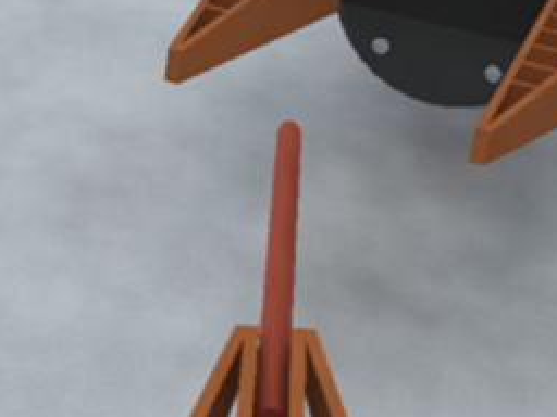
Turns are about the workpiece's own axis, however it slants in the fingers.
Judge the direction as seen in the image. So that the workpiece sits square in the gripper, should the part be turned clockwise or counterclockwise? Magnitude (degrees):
0 degrees
